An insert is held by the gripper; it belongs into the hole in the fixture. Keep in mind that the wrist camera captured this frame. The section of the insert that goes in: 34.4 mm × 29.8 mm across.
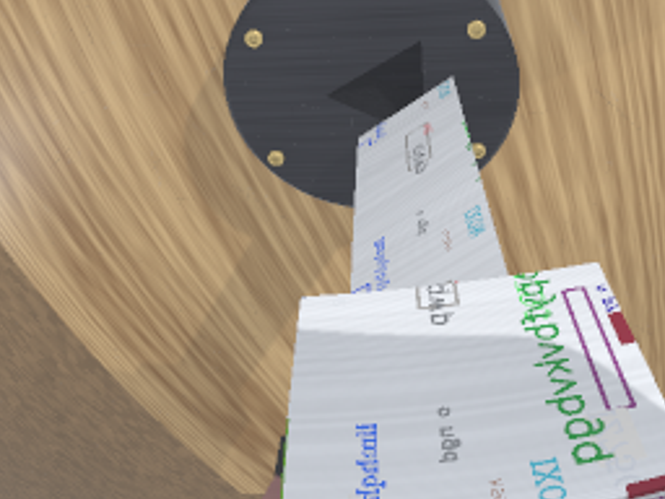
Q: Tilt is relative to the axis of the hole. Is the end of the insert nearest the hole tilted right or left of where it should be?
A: left
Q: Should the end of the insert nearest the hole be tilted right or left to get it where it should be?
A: right
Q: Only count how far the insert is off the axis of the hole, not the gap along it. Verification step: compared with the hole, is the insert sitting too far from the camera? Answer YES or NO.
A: YES
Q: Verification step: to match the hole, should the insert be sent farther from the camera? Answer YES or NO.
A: NO
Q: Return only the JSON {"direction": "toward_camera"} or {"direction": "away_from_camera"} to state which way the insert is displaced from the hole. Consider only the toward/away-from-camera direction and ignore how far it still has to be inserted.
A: {"direction": "away_from_camera"}
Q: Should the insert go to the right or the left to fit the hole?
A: It should go to the left.
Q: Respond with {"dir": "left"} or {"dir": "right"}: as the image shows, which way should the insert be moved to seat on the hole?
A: {"dir": "left"}
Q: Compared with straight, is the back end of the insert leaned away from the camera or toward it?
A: Toward the camera
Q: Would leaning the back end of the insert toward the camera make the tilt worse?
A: Yes
